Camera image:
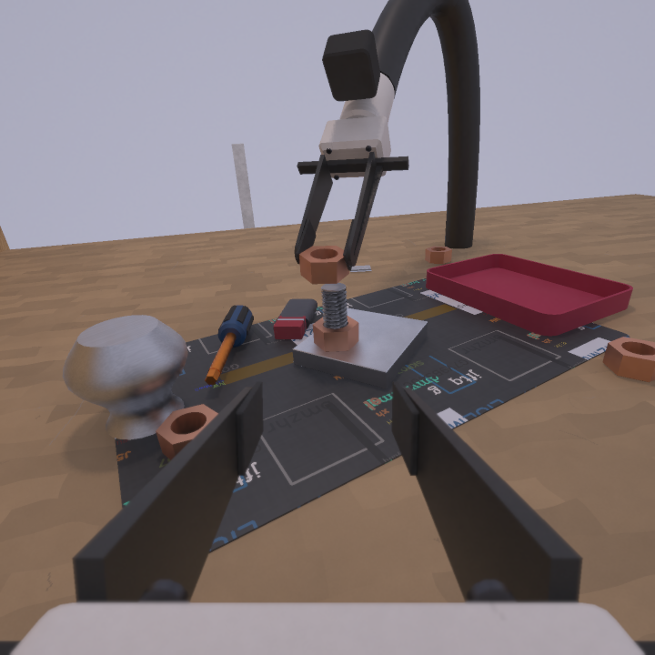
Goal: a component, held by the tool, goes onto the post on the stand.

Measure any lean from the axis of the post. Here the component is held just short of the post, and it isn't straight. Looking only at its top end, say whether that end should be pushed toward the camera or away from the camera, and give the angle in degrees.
Away from the camera, 7°

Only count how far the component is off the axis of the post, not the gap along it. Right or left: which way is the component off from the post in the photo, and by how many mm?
Left, 6.1 mm

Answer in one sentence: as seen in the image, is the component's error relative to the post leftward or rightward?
Its error is leftward.

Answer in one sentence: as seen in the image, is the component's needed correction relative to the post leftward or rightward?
Its needed correction is rightward.
